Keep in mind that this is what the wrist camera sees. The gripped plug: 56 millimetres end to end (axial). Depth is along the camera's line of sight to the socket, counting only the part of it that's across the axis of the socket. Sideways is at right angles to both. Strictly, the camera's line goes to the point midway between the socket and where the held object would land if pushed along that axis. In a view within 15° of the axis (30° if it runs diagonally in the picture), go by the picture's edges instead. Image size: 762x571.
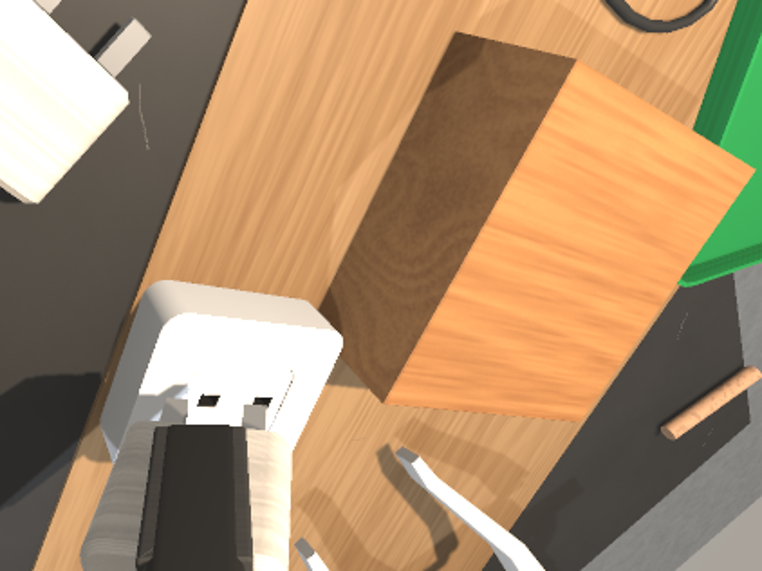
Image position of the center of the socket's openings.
(235, 402)
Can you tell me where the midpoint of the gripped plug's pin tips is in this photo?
(216, 406)
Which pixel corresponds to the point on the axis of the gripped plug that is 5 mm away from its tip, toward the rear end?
(214, 417)
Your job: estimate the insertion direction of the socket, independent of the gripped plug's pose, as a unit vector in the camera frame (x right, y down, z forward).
[-0.39, -0.46, 0.80]
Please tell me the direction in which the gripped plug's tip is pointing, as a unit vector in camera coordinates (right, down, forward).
[0.11, -0.43, 0.90]
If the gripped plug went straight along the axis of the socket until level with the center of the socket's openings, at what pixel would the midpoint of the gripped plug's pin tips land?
(182, 347)
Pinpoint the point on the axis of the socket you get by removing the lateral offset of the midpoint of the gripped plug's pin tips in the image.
(272, 461)
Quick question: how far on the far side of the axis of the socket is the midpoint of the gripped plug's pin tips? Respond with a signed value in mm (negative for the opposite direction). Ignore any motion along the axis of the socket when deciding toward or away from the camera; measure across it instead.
-34.4
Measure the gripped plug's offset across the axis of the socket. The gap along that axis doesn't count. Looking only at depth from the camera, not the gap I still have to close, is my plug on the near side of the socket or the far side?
It's on the near side.
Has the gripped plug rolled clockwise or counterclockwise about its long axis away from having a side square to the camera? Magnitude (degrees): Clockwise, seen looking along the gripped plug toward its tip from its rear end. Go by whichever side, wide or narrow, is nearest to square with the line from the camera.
Counterclockwise, 9 degrees
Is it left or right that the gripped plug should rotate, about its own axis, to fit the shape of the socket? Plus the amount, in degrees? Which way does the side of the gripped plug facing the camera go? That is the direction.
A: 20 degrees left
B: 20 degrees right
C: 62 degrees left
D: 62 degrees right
B
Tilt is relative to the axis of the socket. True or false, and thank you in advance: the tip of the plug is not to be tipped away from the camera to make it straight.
True
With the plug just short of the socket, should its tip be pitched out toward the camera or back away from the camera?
Out toward the camera
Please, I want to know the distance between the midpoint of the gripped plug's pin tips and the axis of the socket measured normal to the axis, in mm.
34.8 mm
